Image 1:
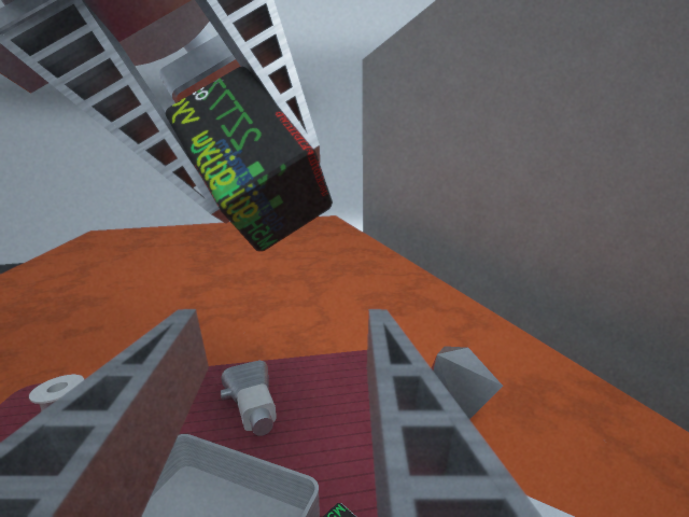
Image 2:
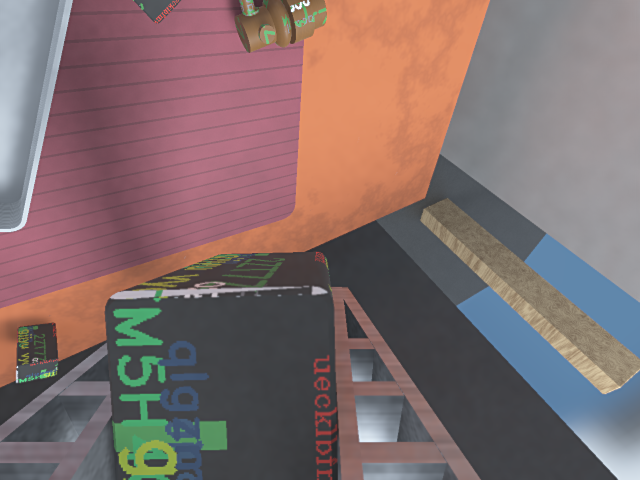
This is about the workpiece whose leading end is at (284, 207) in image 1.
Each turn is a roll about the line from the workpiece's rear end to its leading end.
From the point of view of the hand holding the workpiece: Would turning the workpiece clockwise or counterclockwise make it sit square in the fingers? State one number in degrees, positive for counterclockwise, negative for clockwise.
-1
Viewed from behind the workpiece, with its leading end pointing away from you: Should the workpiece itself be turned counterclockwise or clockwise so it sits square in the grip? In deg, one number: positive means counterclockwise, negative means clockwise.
-1
